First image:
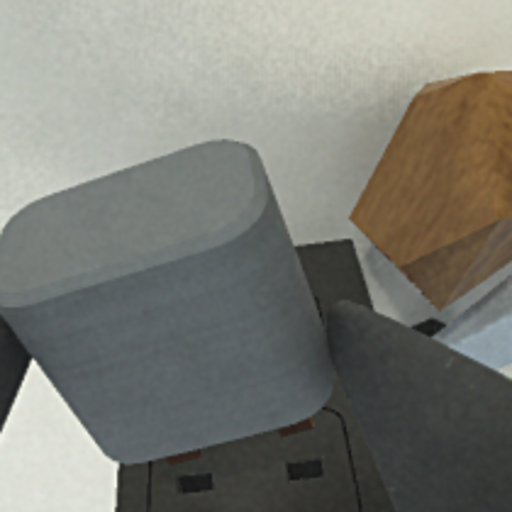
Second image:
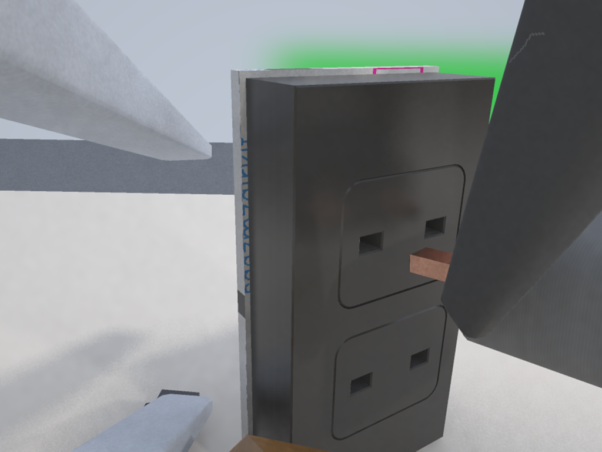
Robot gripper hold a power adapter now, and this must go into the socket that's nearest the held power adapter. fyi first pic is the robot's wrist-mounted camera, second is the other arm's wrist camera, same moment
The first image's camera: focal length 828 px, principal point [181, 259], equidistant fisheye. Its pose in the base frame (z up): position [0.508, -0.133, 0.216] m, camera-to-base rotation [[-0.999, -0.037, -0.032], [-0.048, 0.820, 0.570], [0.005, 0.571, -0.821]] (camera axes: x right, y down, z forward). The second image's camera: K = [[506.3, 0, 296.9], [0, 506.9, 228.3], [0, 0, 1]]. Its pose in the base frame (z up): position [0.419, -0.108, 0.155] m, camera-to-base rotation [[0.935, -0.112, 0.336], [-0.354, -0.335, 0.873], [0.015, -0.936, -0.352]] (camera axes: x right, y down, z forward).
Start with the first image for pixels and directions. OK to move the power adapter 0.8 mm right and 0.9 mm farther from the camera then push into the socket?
No. Swing the power adapter's tail end 12.0° right and 4.4° farther from the camera, pivoting on its leading end. Then make that move, and push it straight in.
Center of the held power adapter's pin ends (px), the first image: [240, 441]
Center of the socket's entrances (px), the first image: [250, 475]
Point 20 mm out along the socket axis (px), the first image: [239, 406]
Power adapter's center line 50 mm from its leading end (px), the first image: [136, 249]
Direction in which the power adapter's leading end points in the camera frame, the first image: [0.35, 0.71, 0.60]
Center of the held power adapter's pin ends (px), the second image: [442, 246]
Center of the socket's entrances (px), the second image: [404, 235]
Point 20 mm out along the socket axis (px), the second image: [468, 263]
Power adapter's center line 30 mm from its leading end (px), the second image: [580, 277]
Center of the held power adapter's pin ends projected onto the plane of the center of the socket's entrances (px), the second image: [407, 231]
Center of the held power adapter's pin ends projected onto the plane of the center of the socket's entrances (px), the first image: [246, 480]
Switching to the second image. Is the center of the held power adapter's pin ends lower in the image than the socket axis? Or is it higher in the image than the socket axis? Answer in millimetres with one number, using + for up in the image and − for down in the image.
1.2
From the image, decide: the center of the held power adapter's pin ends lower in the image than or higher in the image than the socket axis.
Higher
